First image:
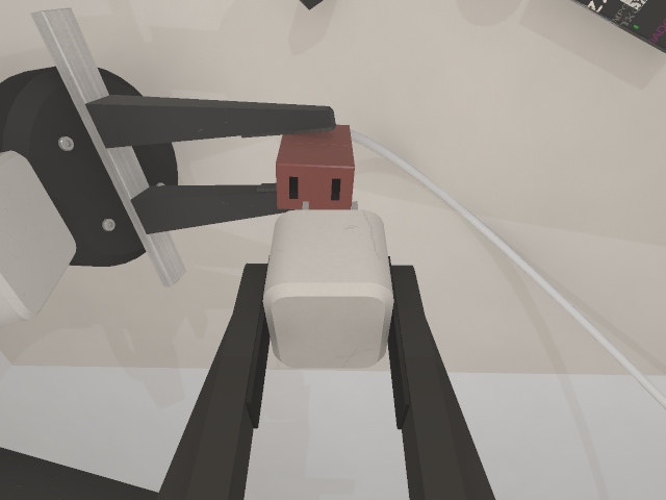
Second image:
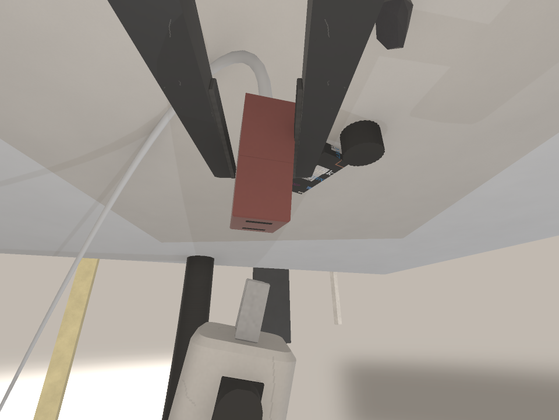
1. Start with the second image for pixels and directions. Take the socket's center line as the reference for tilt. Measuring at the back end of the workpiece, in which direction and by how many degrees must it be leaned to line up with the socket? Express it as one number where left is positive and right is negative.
-8°

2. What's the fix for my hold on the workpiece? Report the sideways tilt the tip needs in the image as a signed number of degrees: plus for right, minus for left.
-8°

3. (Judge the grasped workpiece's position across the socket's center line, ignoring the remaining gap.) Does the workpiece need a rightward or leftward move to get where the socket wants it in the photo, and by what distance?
Leftward, 2 mm

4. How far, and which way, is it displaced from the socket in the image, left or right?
2 mm right

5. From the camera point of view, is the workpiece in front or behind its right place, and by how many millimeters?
Behind, 5 mm

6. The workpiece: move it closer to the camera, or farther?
Closer
